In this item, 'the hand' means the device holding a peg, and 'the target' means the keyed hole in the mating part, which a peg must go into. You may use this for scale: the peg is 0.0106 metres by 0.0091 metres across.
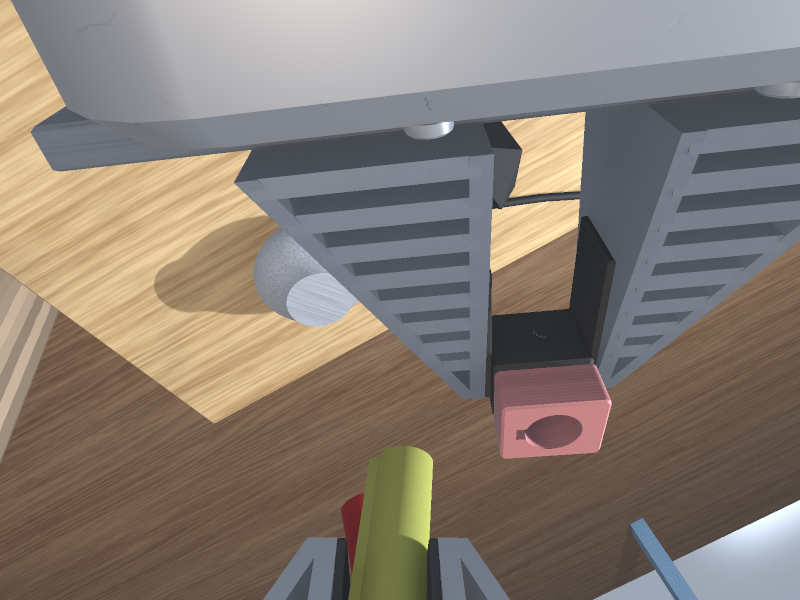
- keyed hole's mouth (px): (553, 432)
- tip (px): (406, 460)
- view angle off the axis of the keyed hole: 56 degrees
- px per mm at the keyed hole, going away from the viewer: 3.5
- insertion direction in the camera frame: [-0.01, -0.64, 0.77]
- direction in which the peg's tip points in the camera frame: [0.09, -0.67, 0.74]
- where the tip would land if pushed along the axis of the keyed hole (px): (405, 447)

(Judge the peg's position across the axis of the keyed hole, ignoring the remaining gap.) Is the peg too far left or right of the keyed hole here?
left

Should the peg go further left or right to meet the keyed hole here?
right

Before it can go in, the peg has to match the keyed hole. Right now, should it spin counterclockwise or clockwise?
clockwise

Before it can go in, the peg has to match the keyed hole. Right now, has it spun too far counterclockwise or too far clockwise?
counterclockwise
